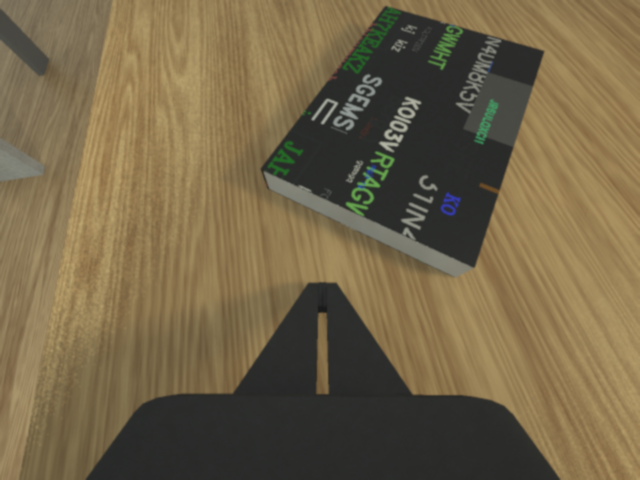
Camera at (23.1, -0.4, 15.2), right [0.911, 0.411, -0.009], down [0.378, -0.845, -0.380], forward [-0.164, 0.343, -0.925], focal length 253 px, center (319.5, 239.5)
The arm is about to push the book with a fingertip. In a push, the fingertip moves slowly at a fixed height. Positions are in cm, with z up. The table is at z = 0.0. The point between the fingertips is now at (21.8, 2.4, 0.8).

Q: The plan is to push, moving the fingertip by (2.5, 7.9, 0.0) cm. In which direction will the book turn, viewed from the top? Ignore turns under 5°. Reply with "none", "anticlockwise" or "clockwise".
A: anticlockwise
